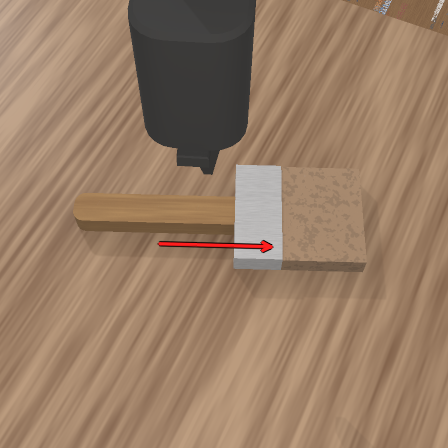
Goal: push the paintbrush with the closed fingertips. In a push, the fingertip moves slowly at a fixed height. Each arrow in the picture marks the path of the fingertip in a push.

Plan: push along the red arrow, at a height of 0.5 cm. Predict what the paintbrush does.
It slides, and turns counterclockwise by about 10° (seen from above).
